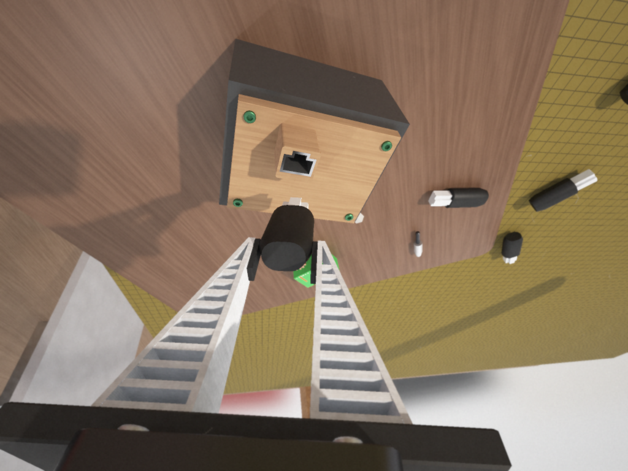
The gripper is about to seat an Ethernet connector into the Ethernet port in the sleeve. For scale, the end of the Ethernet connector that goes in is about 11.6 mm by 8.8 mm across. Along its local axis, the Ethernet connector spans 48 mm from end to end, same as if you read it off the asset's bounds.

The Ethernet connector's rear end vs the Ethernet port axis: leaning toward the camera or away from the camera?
Toward
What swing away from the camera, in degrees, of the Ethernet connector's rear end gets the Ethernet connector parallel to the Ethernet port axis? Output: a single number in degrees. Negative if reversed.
+26
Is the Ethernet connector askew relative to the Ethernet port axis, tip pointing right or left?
Right
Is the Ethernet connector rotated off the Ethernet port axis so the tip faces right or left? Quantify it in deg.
Right, 6°
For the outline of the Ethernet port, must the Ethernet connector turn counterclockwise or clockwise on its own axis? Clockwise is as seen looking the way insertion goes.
Clockwise
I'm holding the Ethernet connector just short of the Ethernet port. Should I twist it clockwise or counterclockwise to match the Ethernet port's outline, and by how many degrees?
Clockwise, 13 degrees.
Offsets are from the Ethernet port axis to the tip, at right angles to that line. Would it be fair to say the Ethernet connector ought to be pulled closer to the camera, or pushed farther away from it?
pulled
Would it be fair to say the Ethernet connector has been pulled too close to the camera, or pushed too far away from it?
pushed
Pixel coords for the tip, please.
(295, 208)
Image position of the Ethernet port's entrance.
(297, 165)
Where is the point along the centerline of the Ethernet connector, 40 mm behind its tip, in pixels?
(286, 245)
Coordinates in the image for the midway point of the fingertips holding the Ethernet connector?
(286, 245)
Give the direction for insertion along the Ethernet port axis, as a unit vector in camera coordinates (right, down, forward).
[-0.12, -0.75, 0.65]
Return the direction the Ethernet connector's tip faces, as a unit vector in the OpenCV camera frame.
[0.03, -0.41, 0.91]
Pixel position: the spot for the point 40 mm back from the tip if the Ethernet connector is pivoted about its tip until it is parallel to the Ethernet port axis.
(303, 280)
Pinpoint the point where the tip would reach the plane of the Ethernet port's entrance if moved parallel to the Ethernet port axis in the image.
(295, 202)
